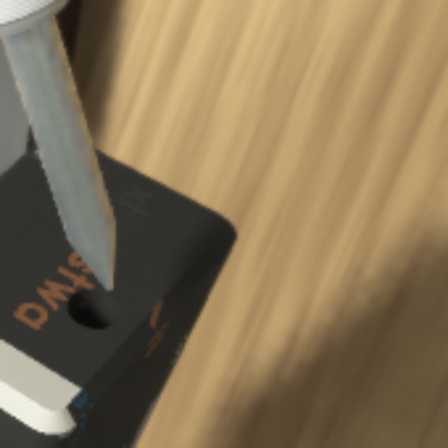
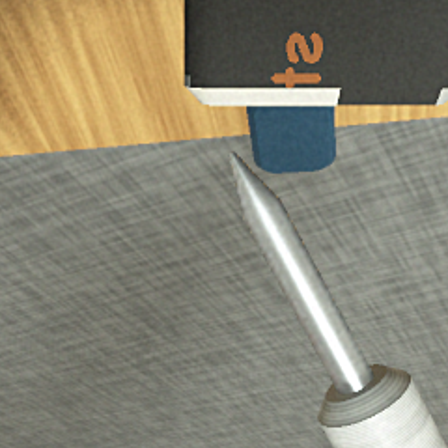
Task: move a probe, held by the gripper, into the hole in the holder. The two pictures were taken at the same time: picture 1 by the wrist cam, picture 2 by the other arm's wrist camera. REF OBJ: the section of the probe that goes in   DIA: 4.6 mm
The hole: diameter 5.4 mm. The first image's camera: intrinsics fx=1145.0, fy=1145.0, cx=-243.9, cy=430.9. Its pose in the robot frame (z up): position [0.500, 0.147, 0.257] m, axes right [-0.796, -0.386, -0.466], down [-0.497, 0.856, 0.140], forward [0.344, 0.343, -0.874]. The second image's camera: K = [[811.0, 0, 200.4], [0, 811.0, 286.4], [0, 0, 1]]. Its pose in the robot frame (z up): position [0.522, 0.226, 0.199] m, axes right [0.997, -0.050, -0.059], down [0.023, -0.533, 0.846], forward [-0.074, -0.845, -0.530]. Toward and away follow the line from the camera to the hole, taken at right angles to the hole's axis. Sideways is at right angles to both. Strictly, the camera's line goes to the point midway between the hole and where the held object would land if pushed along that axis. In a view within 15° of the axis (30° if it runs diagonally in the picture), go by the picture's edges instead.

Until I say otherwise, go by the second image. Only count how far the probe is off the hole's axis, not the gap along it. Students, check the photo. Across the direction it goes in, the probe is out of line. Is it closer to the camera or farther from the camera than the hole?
Closer

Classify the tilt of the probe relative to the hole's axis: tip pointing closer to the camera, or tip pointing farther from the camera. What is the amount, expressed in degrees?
4 deg farther

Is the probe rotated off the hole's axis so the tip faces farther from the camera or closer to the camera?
farther

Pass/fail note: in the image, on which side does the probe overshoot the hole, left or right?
Left

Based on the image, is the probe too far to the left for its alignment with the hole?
Yes
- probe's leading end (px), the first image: (109, 288)
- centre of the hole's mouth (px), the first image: (93, 309)
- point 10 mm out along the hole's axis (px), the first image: (118, 241)
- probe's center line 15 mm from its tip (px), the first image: (69, 159)
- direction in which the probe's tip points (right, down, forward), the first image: [0.42, 0.71, 0.57]
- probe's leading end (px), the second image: (231, 153)
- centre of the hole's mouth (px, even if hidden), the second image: (245, 93)
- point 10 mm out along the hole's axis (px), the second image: (243, 185)
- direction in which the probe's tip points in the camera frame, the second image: [-0.49, -0.85, -0.19]
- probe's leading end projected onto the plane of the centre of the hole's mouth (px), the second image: (232, 94)
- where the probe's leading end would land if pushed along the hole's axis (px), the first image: (94, 328)

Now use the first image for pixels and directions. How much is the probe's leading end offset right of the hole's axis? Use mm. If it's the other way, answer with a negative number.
+1

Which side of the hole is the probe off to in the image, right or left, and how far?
Right, 1 mm
